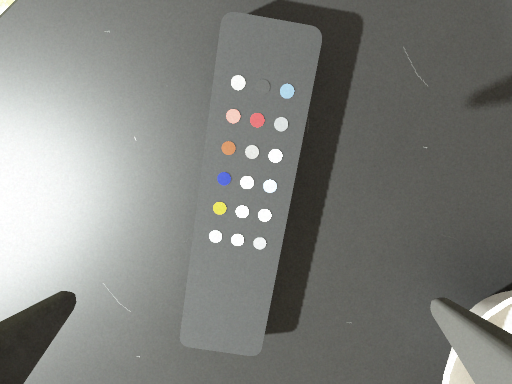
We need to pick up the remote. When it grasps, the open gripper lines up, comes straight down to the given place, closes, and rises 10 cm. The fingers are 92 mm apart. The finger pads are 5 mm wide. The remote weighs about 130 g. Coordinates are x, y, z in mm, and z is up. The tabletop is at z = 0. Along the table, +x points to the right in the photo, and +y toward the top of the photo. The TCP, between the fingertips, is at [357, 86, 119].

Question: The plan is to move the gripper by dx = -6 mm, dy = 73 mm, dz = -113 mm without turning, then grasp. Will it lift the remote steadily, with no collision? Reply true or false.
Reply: true

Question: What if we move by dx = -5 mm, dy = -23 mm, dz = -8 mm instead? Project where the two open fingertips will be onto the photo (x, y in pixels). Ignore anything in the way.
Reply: [82, 354] and [394, 360]

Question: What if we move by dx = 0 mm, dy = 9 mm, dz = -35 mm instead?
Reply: [121, 223] and [387, 228]

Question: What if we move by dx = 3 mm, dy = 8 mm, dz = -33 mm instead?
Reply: [127, 225] and [396, 230]
